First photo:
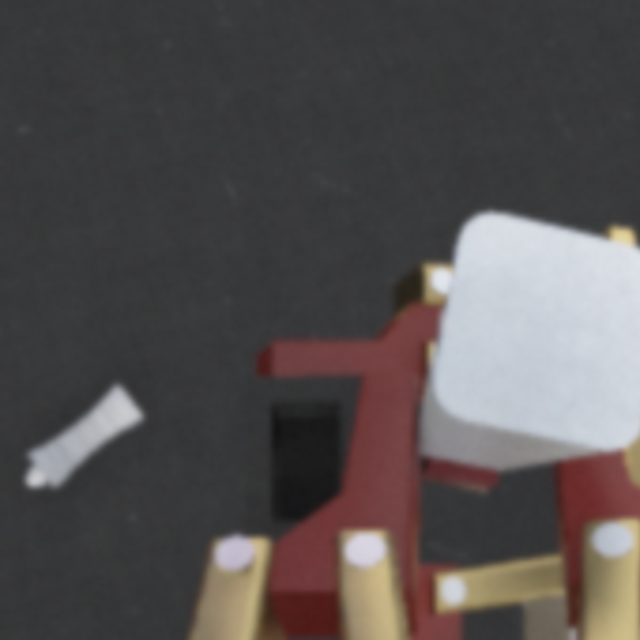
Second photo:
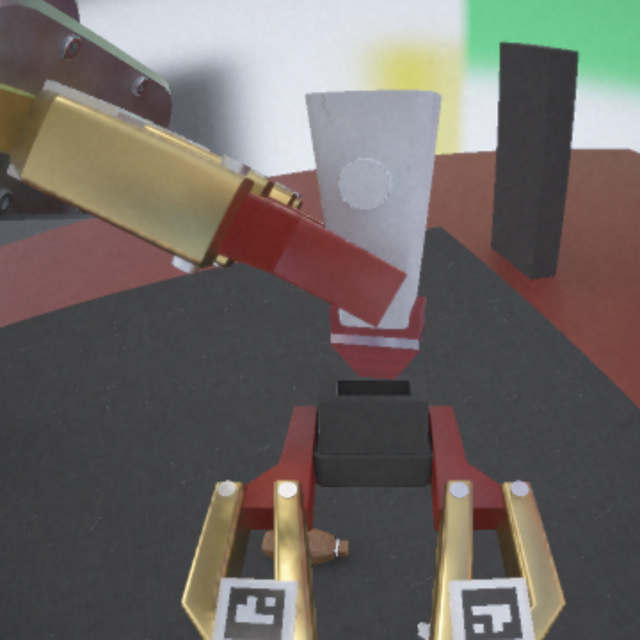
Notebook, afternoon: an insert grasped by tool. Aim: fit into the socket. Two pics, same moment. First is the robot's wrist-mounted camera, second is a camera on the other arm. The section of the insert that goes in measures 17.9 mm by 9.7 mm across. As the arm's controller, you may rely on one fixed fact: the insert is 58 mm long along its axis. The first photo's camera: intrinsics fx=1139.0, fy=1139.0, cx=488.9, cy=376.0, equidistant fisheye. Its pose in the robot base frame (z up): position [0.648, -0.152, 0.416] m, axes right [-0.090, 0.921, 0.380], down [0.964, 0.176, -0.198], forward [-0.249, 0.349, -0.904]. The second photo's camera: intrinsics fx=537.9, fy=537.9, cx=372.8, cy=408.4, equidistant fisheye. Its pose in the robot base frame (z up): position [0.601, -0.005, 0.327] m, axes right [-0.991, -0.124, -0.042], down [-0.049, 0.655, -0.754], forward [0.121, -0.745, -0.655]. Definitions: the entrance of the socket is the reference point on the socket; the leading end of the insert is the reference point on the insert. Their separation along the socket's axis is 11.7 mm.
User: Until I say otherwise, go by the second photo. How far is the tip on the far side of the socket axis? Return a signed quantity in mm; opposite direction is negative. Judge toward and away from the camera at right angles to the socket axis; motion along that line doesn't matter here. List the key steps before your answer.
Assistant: Tip at [379, 373], socket at [373, 387]
Gap along the axis ≈ 11.7 mm
Pushed straight in, it lands at [378, 423]
Its miss has a component of 35.3 px closer to the camera
Scale that way ≈ 1.52 px/mm
Offset = 35.3 / 1.52 = 23.2 mm
So: -23.2
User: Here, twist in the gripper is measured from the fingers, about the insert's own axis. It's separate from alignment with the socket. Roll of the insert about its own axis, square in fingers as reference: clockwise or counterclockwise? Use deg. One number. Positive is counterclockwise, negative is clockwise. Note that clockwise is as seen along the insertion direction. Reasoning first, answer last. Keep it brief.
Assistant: Across its tip, its midline runs from [361, 371] to [396, 374]
Square in the fingers, that would run from [361, 373] to [397, 373]
So it's rolled about 12° clockwise
So: -12
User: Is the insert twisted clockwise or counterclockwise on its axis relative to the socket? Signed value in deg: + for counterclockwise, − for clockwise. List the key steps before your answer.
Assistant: Across its tip, its midline runs from [361, 371] to [396, 374]
Matched to the socket, that would run from [361, 373] to [397, 373]
So it's rolled about 12° clockwise
So: -12
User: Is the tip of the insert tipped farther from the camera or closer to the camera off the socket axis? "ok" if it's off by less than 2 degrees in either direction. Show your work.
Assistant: If it were straight, the insert would be seen about 72° from end-on
It's seen about 63° from end-on
Its tail end leans 72 - 63 = 9° closer to the camera, so its tip points farther from the camera
So: farther
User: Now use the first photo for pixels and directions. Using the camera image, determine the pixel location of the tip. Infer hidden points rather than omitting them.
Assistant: [452, 434]
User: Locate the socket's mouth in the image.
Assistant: [305, 460]
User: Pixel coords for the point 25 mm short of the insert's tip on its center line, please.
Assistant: [486, 398]
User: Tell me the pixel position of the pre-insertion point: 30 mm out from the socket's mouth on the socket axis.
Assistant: [284, 421]
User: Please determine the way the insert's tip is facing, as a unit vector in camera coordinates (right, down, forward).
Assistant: [-0.21, 0.24, 0.95]
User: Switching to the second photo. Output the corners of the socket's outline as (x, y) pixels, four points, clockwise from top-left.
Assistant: [337, 380], [408, 380], [411, 395], [334, 395]
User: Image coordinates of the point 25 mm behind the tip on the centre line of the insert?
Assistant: [378, 260]
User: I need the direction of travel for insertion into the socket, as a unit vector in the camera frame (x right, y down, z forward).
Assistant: [0.00, 0.93, 0.38]
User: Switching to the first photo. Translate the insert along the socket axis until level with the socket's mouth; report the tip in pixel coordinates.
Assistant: [450, 449]
